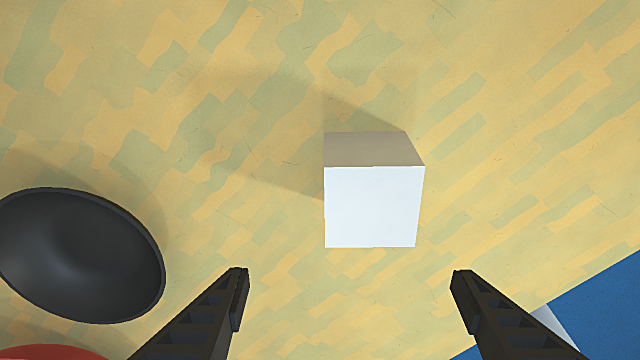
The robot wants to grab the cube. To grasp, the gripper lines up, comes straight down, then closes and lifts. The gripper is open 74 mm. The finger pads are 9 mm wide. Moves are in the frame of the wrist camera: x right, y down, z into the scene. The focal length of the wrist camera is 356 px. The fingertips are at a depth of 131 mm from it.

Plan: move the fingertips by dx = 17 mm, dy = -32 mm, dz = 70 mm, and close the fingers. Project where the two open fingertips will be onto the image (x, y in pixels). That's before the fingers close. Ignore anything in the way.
[304, 187] and [435, 188]

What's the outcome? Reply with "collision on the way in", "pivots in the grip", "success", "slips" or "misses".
success
